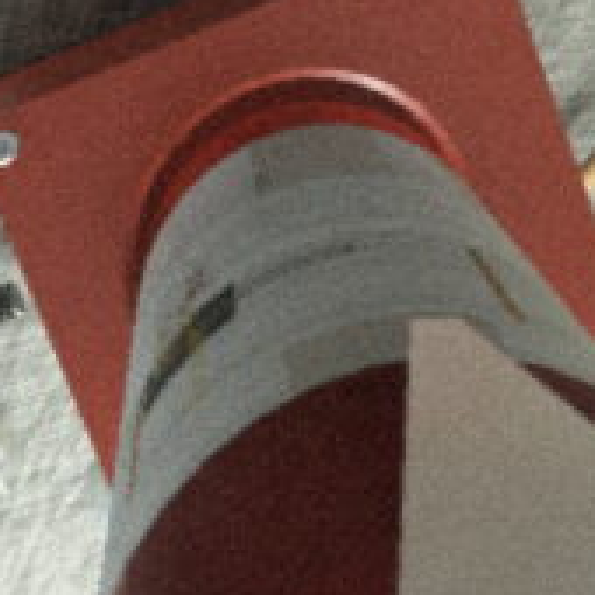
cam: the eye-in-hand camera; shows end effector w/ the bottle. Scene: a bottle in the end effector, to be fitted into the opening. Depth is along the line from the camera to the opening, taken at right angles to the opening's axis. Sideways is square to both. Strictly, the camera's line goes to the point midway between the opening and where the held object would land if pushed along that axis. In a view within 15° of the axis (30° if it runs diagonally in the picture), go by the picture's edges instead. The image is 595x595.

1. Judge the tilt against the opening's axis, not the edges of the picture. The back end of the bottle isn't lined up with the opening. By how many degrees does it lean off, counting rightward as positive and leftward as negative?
-6°

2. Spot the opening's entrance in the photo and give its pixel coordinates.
(308, 250)

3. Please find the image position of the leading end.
(314, 266)

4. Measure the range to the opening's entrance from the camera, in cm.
20.9 cm

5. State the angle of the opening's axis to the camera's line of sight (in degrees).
24

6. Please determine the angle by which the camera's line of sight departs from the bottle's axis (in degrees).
23

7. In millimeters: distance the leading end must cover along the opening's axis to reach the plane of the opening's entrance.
7.9 mm

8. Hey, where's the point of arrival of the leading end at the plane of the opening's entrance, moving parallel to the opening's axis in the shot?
(305, 250)
